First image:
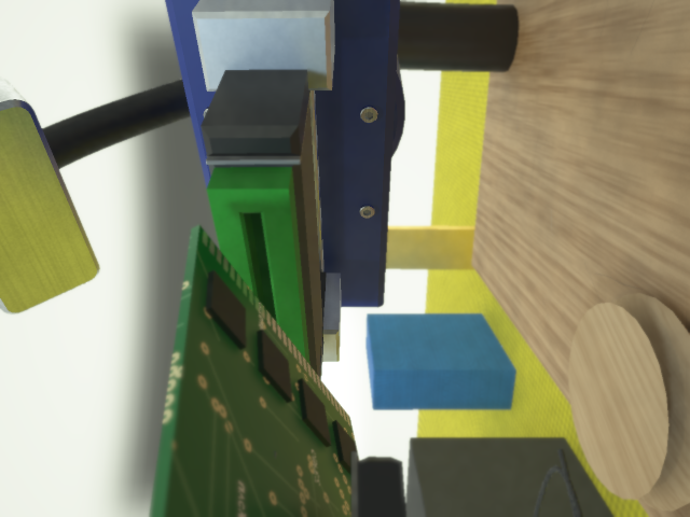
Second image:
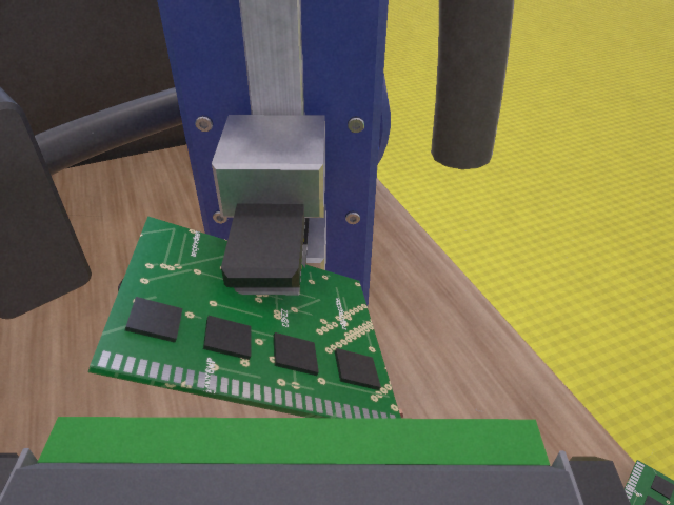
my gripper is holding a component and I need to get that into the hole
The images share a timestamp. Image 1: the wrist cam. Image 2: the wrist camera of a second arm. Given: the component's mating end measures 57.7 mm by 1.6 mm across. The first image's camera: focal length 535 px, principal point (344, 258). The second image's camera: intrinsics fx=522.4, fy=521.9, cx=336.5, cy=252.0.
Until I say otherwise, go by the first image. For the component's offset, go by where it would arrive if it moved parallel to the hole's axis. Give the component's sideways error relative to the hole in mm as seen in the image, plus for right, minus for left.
+3 mm
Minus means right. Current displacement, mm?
-3 mm
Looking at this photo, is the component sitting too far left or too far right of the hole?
It's sitting too far right.
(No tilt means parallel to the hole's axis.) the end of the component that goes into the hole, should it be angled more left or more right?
right
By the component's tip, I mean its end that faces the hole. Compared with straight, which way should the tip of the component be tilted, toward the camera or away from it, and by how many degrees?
Toward the camera, 10°
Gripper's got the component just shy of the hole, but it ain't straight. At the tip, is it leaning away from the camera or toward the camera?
Away
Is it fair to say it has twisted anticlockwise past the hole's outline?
Yes
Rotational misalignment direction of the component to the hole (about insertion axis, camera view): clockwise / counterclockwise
counterclockwise
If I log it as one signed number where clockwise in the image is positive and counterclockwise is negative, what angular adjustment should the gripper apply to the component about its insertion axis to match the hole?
25°
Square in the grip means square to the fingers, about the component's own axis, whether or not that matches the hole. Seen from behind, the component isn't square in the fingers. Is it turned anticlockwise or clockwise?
anticlockwise
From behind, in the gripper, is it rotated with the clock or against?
against
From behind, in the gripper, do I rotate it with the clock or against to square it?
with
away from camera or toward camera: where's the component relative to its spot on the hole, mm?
toward camera, 8 mm
